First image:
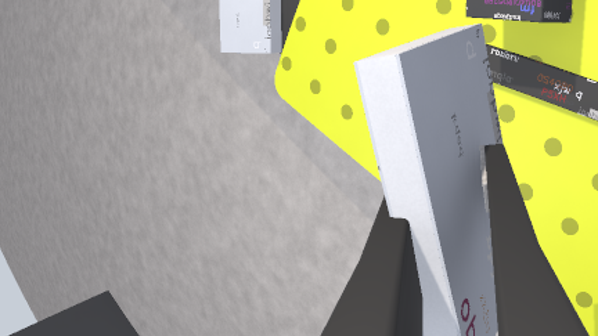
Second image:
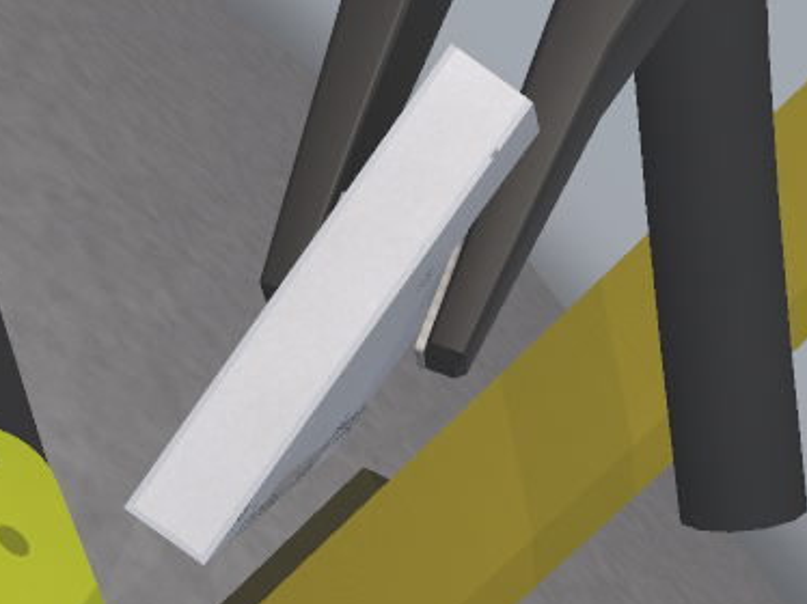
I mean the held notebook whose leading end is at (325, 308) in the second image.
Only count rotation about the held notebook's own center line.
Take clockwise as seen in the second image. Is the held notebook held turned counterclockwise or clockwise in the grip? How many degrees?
17° clockwise
